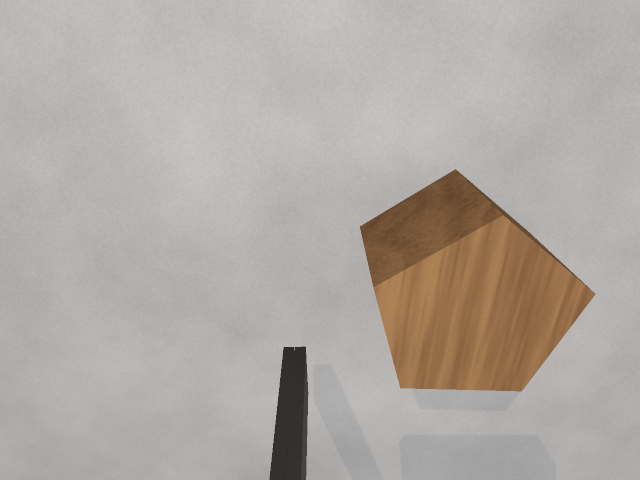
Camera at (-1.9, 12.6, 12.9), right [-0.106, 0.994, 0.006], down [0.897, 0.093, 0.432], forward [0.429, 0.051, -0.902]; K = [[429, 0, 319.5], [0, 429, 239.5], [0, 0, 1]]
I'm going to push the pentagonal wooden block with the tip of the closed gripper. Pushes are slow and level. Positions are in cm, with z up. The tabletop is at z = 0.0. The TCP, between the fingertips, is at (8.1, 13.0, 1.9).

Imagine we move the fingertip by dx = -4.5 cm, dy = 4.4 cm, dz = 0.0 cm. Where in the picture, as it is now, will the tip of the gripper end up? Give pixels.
(457, 263)

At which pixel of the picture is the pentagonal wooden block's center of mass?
(456, 282)

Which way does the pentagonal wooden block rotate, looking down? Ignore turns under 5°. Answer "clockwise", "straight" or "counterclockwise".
clockwise

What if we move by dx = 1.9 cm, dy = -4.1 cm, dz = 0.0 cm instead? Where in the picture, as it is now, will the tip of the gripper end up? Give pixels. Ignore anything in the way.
(174, 401)
